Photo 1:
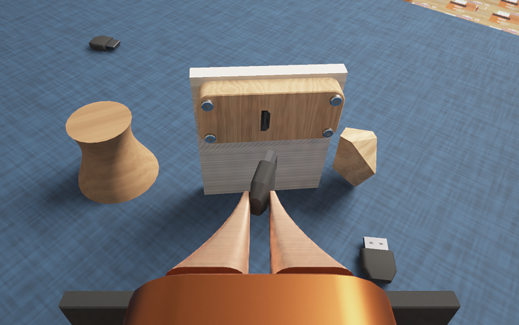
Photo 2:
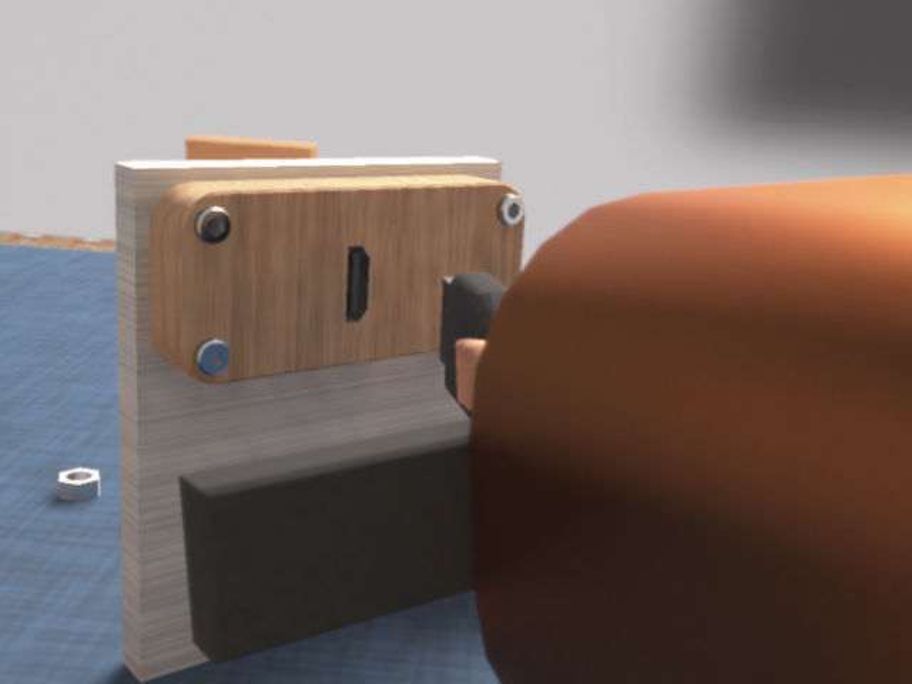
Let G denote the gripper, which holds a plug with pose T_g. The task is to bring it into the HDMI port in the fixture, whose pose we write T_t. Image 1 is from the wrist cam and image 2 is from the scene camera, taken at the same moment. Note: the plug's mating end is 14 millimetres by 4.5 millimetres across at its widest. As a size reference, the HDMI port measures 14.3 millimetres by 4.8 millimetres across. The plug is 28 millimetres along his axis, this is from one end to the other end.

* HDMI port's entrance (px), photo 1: (265, 121)
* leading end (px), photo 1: (272, 160)
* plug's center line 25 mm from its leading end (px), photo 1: (257, 202)
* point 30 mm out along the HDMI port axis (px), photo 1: (273, 163)
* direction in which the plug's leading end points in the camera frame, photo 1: [0.29, -0.72, 0.63]
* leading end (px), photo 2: (453, 317)
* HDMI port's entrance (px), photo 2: (357, 284)
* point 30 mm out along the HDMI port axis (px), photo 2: (460, 320)
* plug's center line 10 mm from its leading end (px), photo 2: (471, 335)
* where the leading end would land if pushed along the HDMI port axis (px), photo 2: (357, 283)
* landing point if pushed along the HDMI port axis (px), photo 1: (265, 120)
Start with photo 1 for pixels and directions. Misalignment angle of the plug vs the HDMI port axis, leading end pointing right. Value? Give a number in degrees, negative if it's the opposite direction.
23
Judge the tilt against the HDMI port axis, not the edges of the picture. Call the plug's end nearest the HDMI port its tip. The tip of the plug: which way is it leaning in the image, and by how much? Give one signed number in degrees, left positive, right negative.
-23°
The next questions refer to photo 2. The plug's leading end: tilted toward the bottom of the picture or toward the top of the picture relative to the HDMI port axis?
up
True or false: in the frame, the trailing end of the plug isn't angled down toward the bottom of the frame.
False
